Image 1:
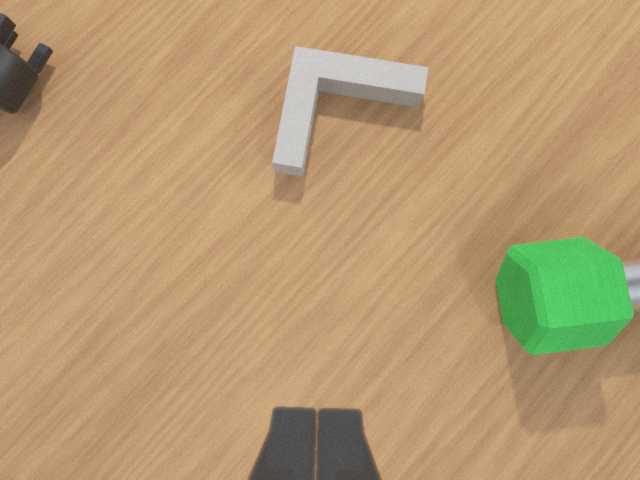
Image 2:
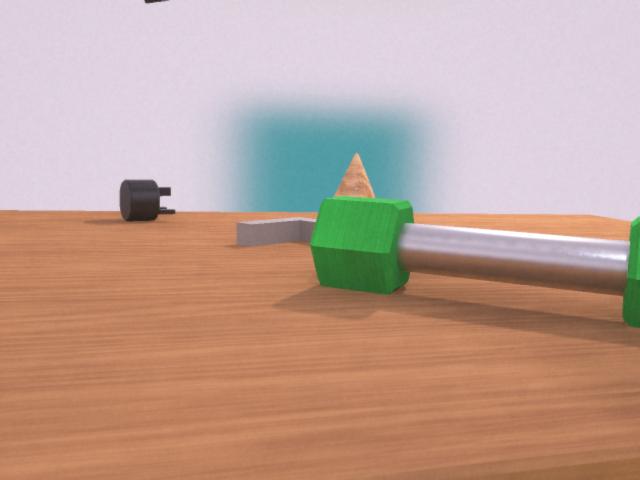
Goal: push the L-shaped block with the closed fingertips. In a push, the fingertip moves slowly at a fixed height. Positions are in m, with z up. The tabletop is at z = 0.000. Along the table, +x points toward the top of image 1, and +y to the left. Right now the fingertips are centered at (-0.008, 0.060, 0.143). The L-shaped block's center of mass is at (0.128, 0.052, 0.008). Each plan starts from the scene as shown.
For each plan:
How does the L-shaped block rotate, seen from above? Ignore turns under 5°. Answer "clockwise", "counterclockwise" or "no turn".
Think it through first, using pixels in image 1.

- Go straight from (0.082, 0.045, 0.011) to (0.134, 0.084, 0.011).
Center of mass: (332, 96)
Path: (348, 179) to (272, 83)
Looking along the push, its line passes 0.022 m left of the center of mass.
Pushing on the left turns it clockwise.
Answer: clockwise

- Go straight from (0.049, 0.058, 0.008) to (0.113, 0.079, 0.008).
Center of mass: (332, 96)
Path: (321, 242) to (282, 124)
Looking along the push, its line passes 0.030 m left of the center of mass.
Pushing on the left turns it clockwise.
Answer: clockwise

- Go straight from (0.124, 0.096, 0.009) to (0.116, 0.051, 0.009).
Center of mass: (332, 96)
Path: (249, 102) to (335, 116)
Looking along the push, its line passes 0.011 m right of the center of mass.
Pushing on the right turns it counterclockwise.
Answer: counterclockwise

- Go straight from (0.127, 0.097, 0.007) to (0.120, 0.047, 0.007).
Center of mass: (332, 96)
Path: (249, 99) to (342, 112)
Looking along the push, its line passes 0.008 m right of the center of mass.
Pushing on the right turns it counterclockwise.
Answer: counterclockwise

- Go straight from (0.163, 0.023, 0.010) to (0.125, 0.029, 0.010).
Center of mass: (332, 96)
Path: (386, 35) to (376, 100)
Looking along the push, its line passes 0.023 m left of the center of mass.
Pushing on the left turns it clockwise.
Answer: clockwise
